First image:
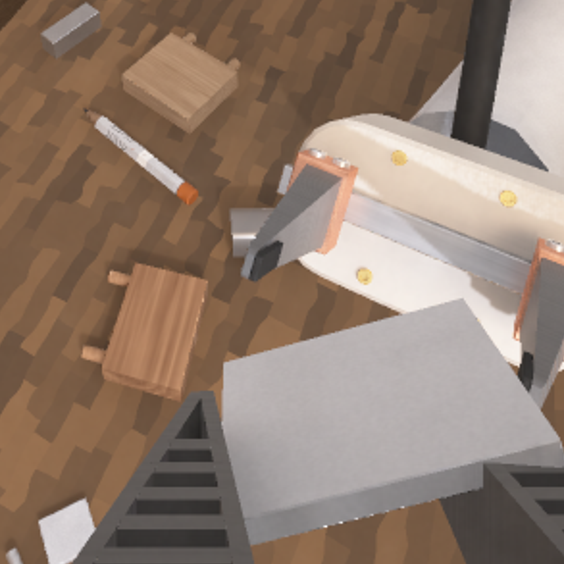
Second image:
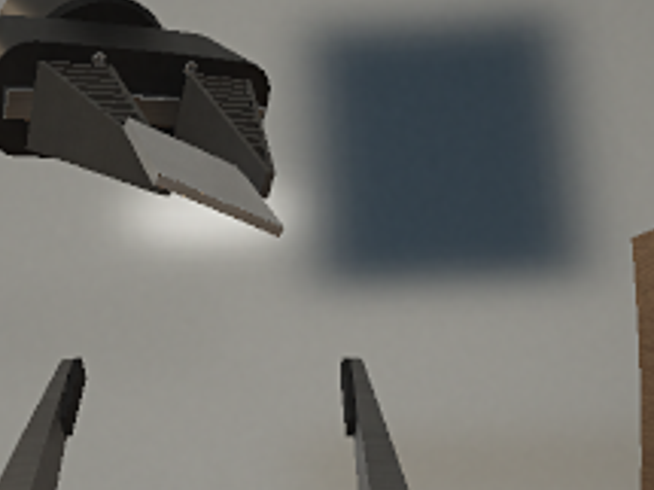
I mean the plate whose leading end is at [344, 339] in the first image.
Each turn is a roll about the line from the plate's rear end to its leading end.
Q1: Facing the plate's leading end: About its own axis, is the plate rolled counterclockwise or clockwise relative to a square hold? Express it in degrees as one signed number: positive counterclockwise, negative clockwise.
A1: -18
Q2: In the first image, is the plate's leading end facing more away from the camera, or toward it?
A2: Away
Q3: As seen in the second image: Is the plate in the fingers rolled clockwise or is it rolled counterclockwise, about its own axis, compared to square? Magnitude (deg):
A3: Clockwise, 18 deg
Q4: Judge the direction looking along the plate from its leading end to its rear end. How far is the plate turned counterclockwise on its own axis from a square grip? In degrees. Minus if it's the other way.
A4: -18
